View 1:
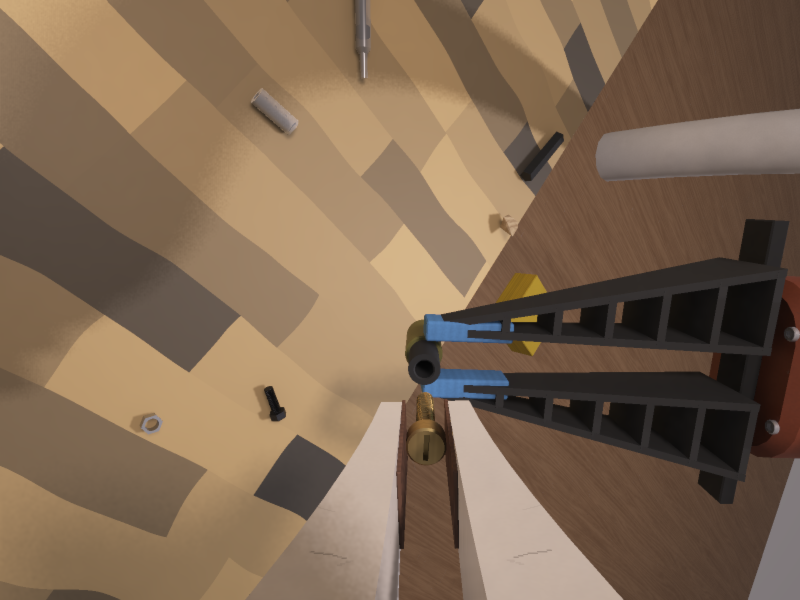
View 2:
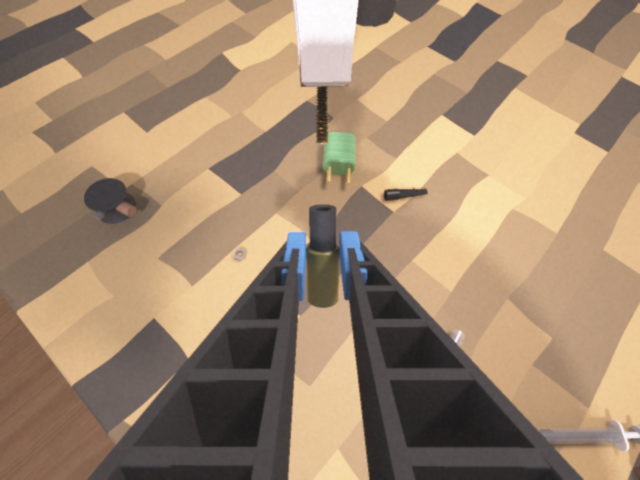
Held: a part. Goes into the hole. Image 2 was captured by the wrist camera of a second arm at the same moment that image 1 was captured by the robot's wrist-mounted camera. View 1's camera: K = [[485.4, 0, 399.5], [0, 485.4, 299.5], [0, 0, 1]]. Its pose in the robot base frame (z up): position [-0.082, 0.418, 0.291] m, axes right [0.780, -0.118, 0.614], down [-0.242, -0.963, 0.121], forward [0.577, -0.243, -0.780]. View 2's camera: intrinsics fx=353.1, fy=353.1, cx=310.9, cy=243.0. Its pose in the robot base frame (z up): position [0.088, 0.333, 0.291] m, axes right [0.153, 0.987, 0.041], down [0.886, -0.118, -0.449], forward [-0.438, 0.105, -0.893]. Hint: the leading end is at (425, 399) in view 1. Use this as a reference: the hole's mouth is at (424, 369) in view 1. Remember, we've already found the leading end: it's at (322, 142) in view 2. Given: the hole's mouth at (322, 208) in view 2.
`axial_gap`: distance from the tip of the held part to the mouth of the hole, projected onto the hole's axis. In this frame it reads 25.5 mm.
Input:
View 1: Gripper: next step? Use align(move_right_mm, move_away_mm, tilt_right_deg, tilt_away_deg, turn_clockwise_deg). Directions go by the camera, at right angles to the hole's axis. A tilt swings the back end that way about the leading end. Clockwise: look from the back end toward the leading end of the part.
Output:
align(0.1, 0.0, 0, 0, 0)
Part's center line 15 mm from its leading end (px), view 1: (425, 423)
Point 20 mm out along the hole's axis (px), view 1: (425, 392)
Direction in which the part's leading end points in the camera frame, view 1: [0.04, -0.20, 0.98]
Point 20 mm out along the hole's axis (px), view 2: (322, 157)
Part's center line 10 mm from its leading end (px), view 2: (322, 114)
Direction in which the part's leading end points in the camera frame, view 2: [0.02, 0.92, 0.39]
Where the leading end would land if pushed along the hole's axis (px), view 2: (322, 208)
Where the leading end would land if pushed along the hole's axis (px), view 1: (424, 369)
